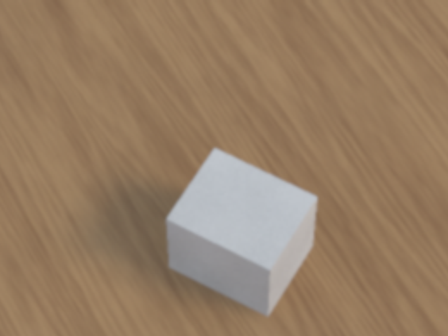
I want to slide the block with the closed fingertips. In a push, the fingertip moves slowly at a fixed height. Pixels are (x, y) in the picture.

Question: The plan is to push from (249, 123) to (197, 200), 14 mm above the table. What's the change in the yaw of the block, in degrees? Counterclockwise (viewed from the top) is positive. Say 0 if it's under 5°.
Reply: 32
